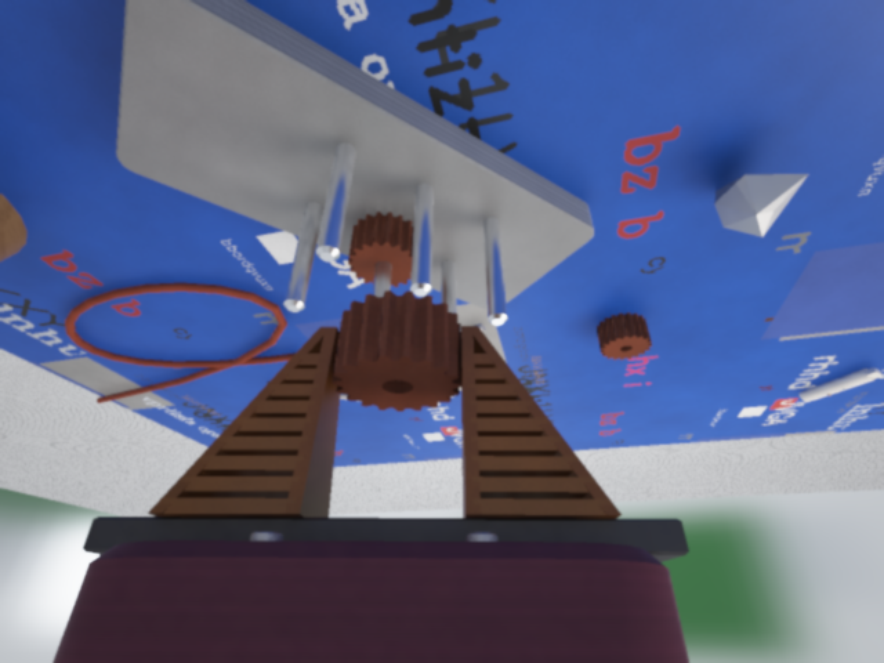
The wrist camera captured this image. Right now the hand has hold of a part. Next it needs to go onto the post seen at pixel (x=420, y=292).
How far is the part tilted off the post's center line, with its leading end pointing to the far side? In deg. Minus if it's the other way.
0
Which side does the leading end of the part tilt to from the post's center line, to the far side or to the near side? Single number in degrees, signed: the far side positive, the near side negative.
0
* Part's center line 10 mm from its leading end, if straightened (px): [399, 361]
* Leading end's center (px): [401, 326]
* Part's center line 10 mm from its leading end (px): [399, 361]
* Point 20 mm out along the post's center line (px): [418, 344]
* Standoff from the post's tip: 30 mm
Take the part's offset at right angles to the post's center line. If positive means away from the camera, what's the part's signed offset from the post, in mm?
-26 mm
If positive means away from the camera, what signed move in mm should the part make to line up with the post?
+26 mm
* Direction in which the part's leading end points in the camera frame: [0.01, -0.85, 0.53]
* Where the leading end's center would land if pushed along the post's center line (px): [406, 236]
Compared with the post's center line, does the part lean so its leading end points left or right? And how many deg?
0°
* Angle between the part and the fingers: 0°
